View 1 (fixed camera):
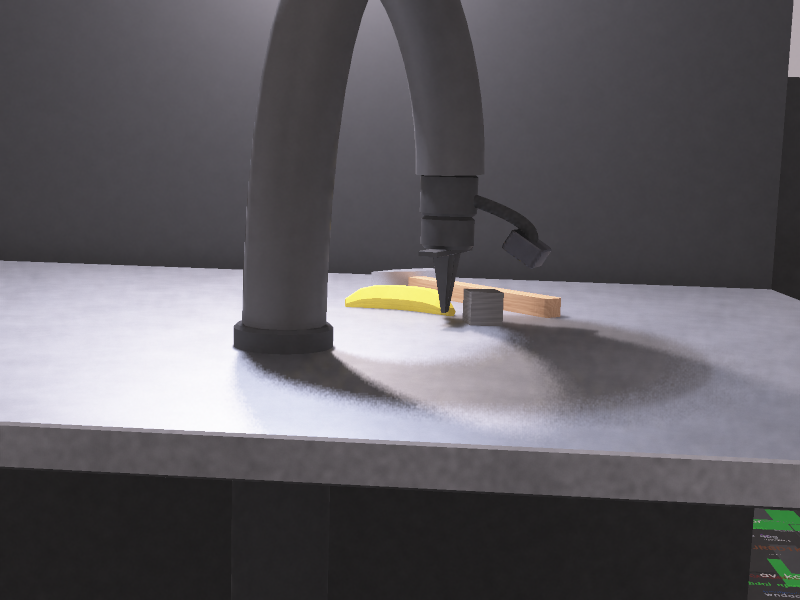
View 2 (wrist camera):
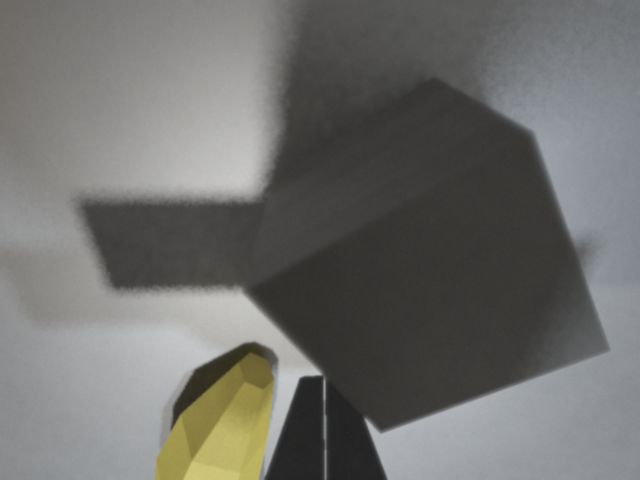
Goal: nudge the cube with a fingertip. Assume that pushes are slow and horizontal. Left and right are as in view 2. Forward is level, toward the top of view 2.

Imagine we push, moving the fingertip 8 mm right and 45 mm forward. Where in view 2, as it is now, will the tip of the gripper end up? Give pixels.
[364, 231]

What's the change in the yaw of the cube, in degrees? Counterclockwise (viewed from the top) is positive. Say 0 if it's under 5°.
0

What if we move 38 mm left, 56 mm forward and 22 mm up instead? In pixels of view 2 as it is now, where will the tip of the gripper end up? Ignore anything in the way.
[40, 244]

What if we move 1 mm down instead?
[324, 376]
